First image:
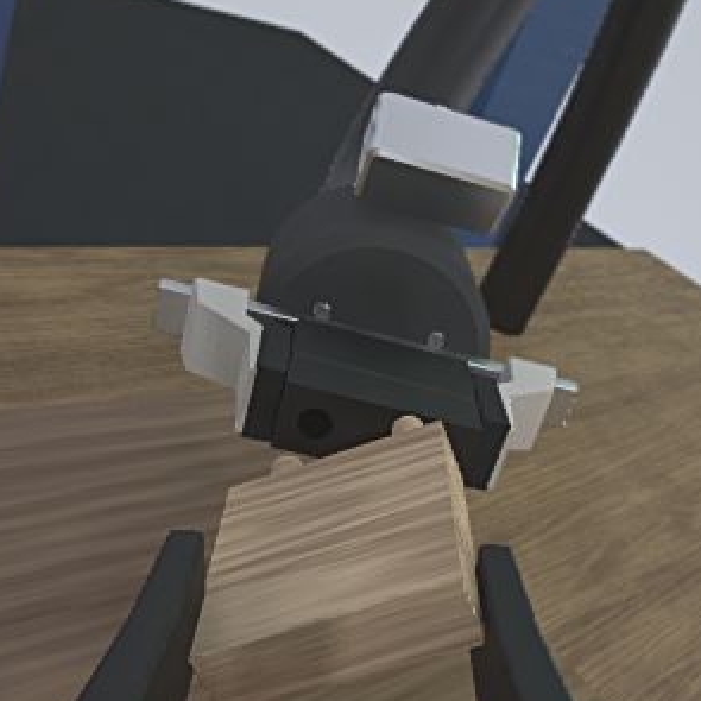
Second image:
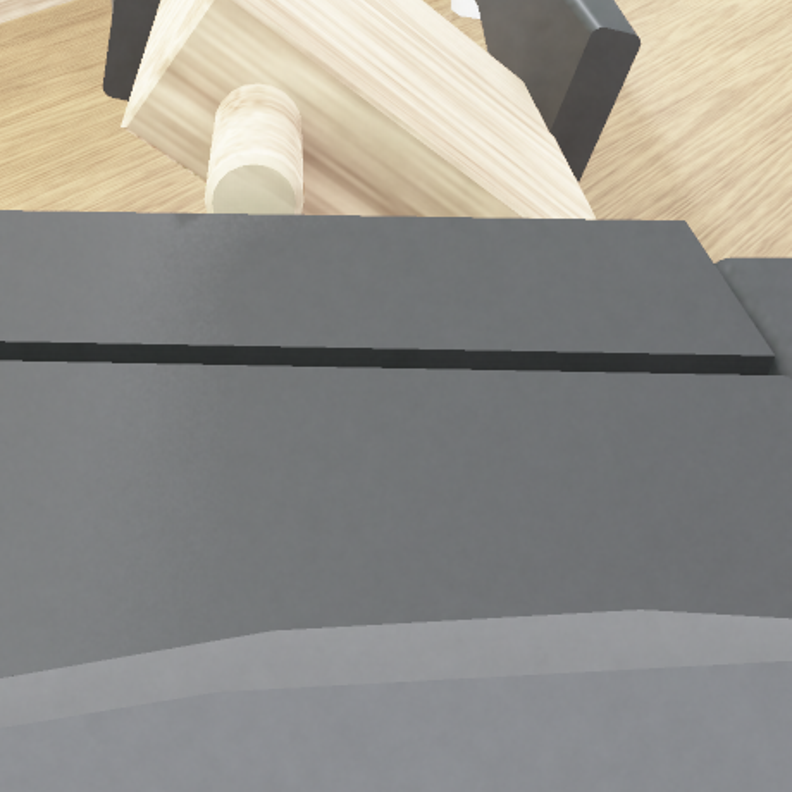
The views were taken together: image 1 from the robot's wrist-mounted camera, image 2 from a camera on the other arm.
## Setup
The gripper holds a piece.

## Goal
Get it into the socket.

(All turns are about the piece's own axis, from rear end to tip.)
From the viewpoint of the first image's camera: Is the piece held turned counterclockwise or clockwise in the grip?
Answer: Counterclockwise
